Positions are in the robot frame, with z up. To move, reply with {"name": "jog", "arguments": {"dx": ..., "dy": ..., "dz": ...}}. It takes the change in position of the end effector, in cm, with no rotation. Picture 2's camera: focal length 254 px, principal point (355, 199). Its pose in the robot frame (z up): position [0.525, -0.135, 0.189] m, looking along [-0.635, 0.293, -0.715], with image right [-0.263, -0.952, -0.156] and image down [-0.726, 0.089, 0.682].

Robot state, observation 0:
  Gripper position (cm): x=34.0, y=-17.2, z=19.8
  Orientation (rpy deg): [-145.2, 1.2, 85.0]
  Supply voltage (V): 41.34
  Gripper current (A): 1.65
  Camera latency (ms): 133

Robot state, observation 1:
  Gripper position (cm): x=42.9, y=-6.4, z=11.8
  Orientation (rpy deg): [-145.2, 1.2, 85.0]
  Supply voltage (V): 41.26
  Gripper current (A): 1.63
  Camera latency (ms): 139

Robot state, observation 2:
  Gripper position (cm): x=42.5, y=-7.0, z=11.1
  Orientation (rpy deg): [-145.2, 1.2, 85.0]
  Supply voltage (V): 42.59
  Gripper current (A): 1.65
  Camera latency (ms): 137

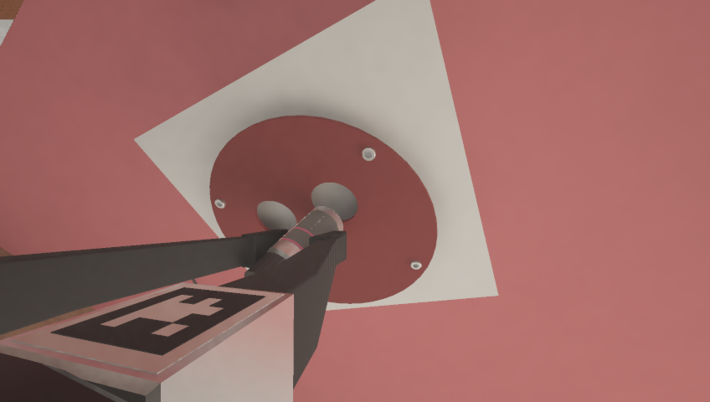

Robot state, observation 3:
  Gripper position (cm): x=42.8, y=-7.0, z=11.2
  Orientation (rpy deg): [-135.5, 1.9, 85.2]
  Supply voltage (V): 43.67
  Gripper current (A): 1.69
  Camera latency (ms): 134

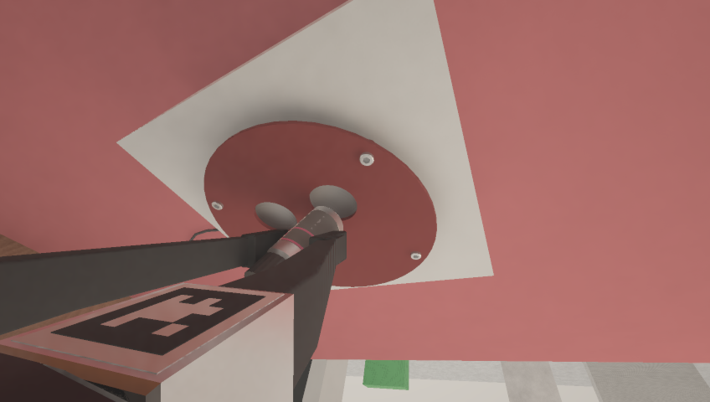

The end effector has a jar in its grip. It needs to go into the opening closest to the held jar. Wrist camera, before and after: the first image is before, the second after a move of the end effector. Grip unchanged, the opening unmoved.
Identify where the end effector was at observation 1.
x=42.9, y=-6.4, z=11.8

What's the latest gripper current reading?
1.69 A

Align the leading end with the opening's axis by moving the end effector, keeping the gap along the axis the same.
{"name": "jog", "arguments": {"dx": 0.8, "dy": -0.4, "dz": 0.0}}
